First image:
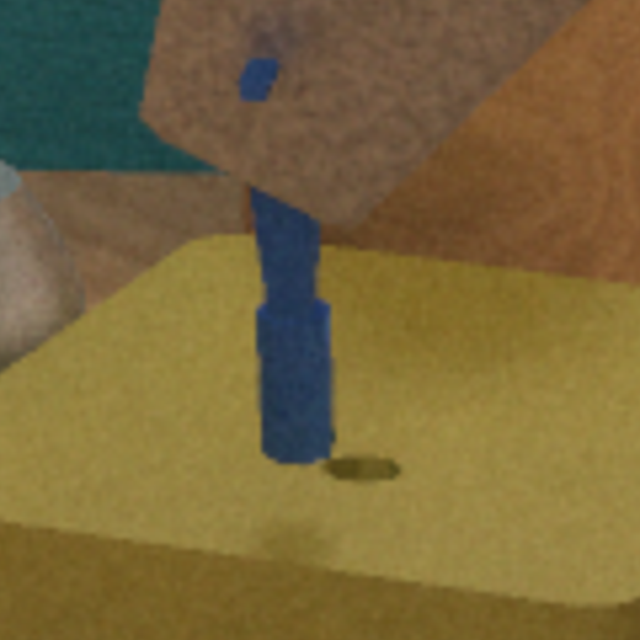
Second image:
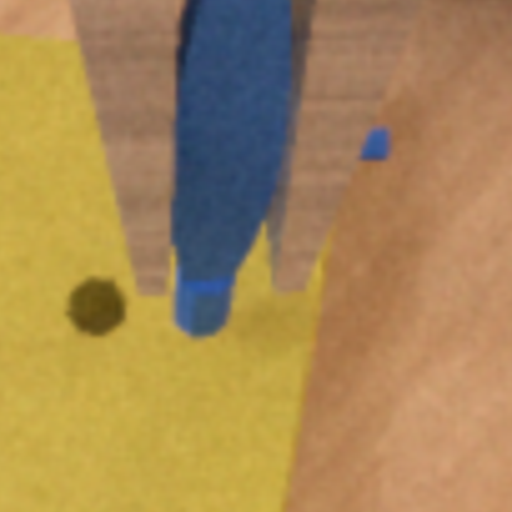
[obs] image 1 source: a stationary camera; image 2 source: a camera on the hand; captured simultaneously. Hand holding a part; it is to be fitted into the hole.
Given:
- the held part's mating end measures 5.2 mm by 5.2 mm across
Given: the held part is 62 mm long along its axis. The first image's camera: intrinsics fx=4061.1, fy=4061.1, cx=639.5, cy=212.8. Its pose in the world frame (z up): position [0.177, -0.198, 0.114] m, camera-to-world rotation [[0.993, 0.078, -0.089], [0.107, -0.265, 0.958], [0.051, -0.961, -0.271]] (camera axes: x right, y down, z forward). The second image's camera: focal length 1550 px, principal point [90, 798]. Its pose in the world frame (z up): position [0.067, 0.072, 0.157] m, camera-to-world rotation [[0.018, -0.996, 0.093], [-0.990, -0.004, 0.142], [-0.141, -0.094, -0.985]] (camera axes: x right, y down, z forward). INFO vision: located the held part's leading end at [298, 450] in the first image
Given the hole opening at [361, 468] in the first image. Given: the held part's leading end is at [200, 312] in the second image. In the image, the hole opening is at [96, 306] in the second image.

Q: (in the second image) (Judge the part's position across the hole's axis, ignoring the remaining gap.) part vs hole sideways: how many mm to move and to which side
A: 10 mm, left

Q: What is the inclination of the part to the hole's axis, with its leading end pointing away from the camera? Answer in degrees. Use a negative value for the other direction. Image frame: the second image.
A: 4

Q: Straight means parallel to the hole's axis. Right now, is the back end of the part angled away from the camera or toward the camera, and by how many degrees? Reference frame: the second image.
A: Toward the camera, 4 degrees

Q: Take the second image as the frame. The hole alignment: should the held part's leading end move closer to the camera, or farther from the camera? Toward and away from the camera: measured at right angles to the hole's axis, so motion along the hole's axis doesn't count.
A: farther

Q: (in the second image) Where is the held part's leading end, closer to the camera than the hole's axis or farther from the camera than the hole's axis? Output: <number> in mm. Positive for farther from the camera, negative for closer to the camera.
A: -6

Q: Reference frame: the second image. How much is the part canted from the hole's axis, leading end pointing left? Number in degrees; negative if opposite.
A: 6
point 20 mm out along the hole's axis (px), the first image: [370, 218]
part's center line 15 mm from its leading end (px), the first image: [291, 264]
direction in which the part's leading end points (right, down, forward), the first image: [0.01, 0.93, 0.38]
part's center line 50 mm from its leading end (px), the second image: [238, 23]
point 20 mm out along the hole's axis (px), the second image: [65, 212]
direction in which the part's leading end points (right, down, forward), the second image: [0.02, 0.05, 1.00]
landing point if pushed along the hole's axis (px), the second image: [204, 331]
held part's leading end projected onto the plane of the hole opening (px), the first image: [296, 512]
